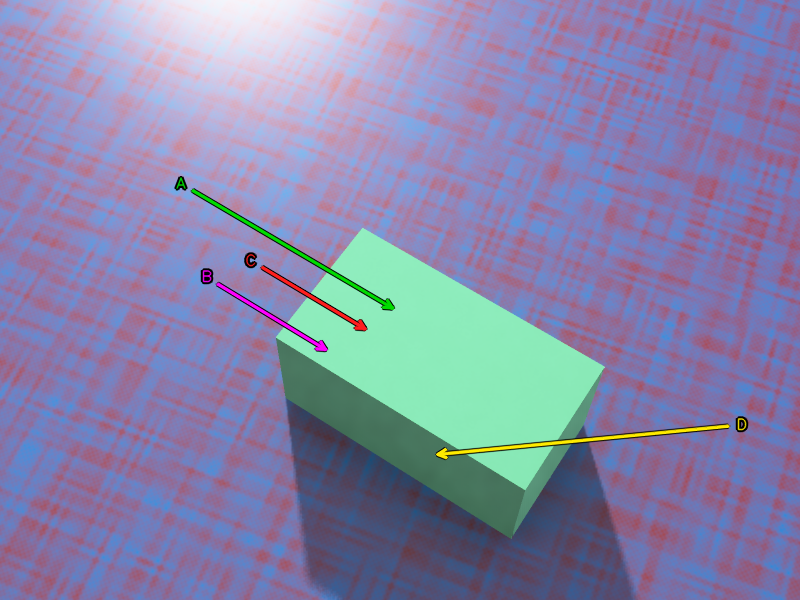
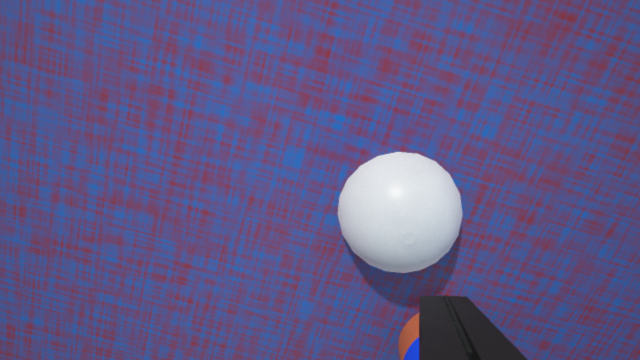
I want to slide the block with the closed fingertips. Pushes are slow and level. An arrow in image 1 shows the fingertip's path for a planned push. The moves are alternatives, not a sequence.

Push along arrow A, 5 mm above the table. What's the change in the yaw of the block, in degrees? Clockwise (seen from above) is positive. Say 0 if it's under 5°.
18

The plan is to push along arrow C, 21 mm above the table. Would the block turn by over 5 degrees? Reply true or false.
false
